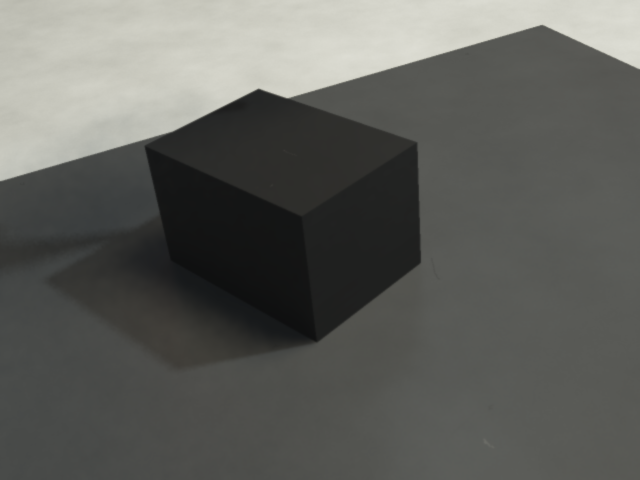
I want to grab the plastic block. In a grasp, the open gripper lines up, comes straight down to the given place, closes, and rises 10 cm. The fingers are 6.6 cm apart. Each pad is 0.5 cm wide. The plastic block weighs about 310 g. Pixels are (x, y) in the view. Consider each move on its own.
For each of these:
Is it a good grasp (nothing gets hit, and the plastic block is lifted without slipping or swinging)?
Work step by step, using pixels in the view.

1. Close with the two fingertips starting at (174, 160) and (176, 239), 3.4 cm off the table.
Way in: clear.
The fingers overlap it by 2.4 cm from their tips.
They meet a corner or a slope.
That's too steep for friction to hold.
Answer: No.

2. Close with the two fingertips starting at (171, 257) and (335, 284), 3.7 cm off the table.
Way in: clear.
Between the pads: nothing. They close 0.5 cm to the side of it.
Answer: No.
